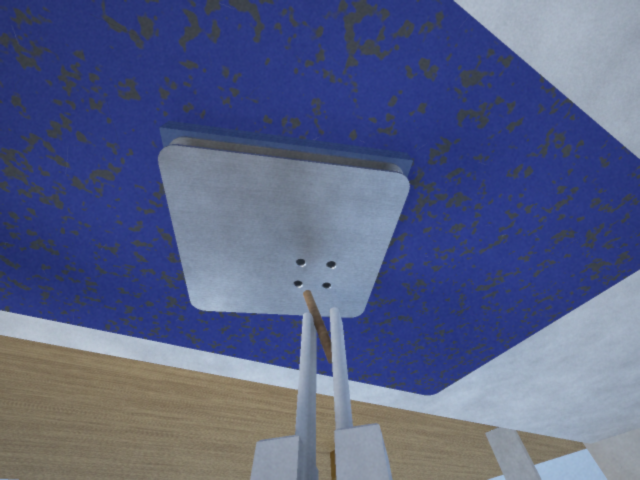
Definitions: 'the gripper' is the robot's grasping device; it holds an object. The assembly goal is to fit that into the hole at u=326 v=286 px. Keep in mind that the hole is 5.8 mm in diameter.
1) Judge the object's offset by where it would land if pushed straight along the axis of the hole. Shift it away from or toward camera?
Away
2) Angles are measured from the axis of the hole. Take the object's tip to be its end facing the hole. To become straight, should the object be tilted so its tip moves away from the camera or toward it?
It should be tilted so its tip moves toward the camera.
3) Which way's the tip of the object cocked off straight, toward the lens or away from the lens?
Away
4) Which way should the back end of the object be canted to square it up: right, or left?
It should be canted left.
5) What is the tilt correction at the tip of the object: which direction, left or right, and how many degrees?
Right, 16°
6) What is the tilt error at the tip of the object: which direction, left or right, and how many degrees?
Left, 16°
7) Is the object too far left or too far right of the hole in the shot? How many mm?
Left, 12.8 mm
